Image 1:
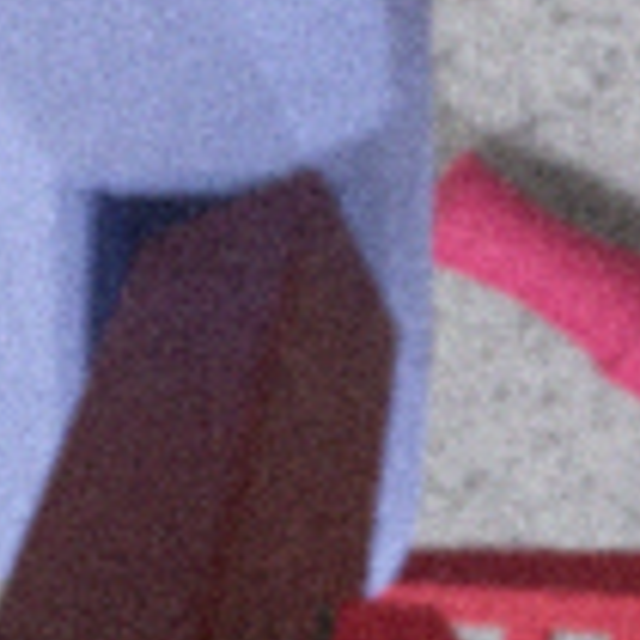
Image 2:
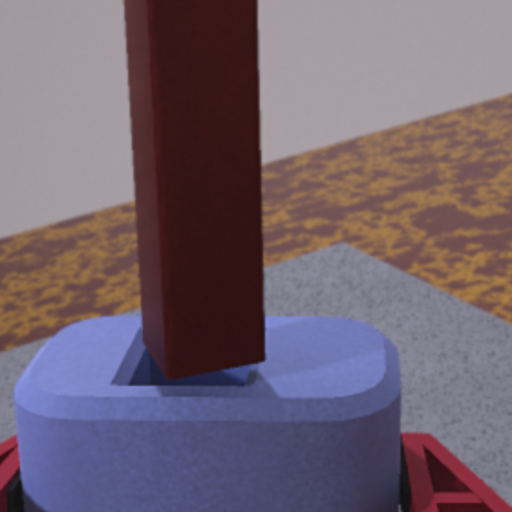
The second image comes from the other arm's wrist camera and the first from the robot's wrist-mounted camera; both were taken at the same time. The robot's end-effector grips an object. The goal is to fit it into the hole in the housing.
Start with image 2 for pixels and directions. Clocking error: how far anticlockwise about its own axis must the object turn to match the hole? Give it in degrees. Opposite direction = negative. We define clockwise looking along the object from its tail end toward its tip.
-25.6
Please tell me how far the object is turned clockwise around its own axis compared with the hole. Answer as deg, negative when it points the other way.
-25.6
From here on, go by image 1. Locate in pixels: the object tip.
(269, 294)
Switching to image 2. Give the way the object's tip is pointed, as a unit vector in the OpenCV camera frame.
[0.00, 0.96, 0.26]
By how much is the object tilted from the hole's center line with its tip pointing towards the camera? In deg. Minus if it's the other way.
0.0
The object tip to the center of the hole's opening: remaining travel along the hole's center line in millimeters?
2.2 mm
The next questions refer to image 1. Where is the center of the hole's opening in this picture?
(198, 313)
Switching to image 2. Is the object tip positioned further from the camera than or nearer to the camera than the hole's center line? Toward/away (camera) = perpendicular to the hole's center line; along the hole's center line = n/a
Nearer
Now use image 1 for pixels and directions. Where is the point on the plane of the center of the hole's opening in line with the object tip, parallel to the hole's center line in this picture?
(273, 281)
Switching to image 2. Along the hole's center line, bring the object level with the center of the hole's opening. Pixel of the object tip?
(204, 370)
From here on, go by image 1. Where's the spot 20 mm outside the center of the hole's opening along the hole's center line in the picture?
(153, 448)
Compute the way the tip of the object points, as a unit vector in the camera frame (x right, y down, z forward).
[0.02, -0.15, 0.99]
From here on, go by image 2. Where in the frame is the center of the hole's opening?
(193, 354)
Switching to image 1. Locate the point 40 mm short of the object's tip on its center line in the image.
(188, 607)
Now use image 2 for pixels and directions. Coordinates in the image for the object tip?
(203, 350)
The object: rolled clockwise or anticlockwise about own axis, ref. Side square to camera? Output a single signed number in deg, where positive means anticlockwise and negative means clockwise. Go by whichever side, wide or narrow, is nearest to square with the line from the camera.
+16.3
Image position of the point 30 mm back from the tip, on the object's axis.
(191, 50)
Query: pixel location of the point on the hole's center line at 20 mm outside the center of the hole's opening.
(185, 168)
